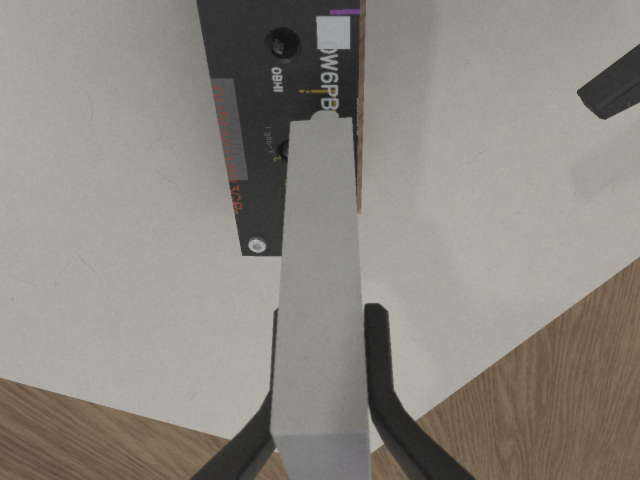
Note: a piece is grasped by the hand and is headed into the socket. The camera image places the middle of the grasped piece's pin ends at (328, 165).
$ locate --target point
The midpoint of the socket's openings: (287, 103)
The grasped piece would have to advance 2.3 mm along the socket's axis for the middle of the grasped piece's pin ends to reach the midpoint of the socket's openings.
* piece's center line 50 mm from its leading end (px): (330, 334)
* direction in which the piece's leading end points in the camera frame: [0.00, -0.75, 0.66]
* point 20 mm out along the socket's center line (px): (278, 149)
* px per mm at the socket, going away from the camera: 3.7
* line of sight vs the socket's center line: 30°
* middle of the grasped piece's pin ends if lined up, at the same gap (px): (286, 108)
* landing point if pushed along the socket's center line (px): (329, 160)
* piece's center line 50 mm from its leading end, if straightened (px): (316, 317)
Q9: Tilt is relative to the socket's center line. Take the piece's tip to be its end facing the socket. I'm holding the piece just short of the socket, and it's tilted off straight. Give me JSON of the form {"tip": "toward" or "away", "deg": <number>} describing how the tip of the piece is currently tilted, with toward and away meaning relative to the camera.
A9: {"tip": "toward", "deg": 6}
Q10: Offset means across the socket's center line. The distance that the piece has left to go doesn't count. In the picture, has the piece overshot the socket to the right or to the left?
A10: It has overshot to the right.
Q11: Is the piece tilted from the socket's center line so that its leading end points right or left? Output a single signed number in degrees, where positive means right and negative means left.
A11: -4
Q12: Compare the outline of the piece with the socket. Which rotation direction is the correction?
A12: Clockwise
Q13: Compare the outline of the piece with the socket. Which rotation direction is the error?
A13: Counterclockwise
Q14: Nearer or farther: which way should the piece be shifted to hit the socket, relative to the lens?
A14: Nearer
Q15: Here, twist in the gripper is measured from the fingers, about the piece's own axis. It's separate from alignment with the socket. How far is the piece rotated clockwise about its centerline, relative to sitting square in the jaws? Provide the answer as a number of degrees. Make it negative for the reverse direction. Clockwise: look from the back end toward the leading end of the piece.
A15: -5
